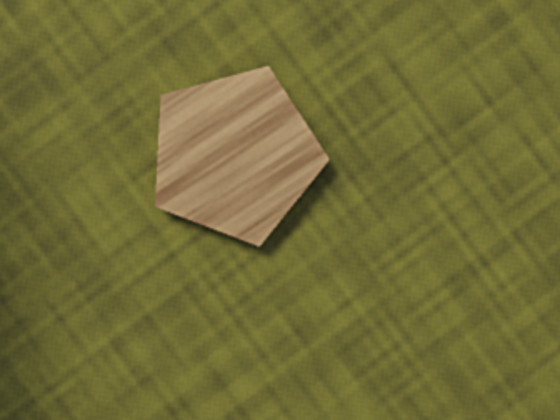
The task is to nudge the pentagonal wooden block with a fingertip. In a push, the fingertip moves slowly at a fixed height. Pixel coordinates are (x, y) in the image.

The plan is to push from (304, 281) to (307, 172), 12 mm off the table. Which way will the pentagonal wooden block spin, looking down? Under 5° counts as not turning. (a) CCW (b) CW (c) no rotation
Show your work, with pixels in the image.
In the image, it goes mostly up.
The center of mass is at (234, 154).
The push's line passes right of the center of mass.
Pushing up, right of the center of mass, turns it counterclockwise.
Answer: a
